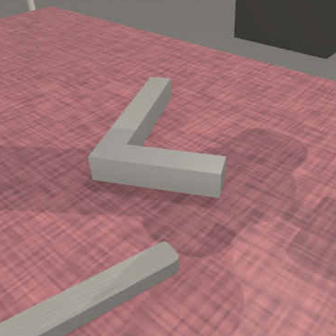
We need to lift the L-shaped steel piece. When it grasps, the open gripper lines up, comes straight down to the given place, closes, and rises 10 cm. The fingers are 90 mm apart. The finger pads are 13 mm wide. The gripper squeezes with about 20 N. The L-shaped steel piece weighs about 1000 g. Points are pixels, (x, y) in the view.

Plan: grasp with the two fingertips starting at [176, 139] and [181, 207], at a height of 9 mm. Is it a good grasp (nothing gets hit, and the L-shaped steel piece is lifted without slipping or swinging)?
No.
